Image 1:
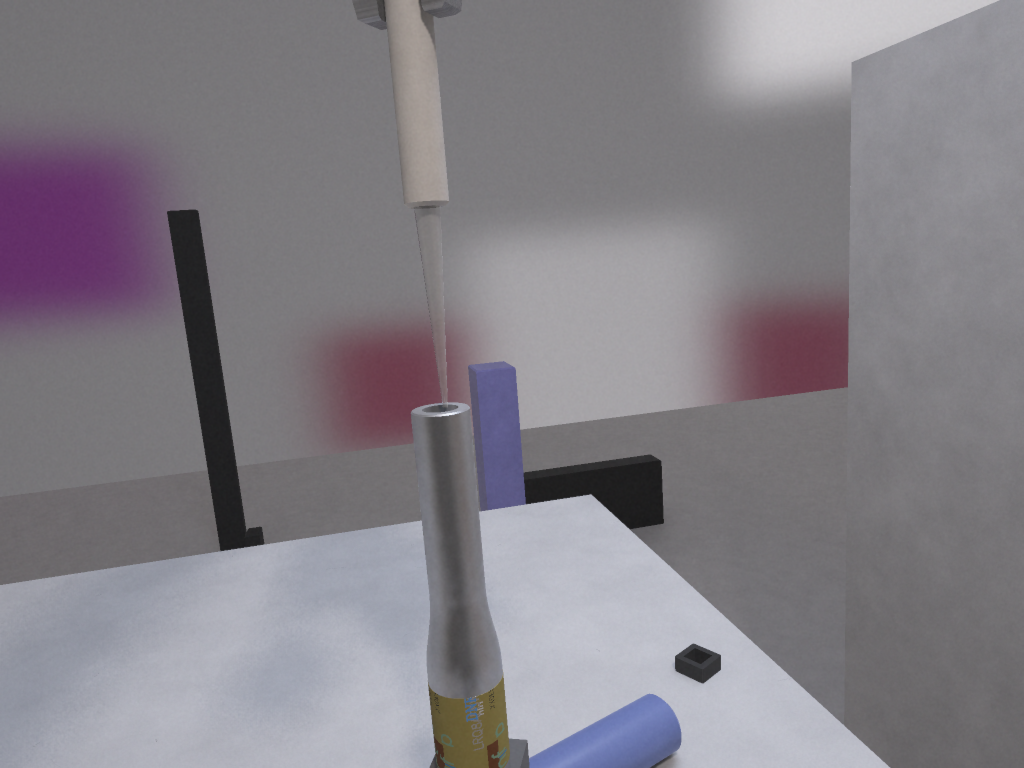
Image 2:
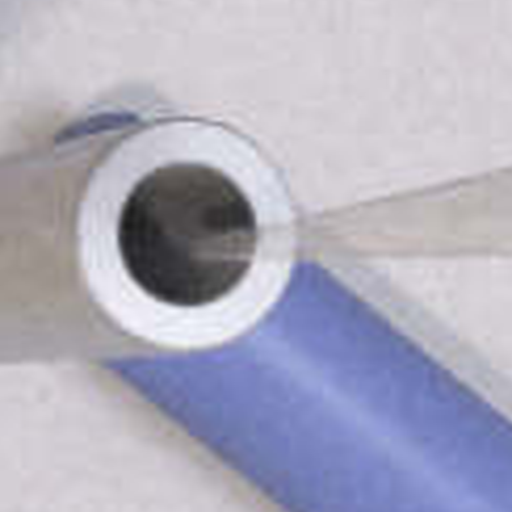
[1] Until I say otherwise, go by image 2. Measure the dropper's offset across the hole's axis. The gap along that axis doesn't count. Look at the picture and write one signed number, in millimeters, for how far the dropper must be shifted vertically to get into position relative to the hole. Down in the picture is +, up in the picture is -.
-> -1.2 mm
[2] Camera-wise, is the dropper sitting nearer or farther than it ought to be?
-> farther
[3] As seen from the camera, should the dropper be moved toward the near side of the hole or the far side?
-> near
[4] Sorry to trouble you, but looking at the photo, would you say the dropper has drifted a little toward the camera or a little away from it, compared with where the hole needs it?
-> away
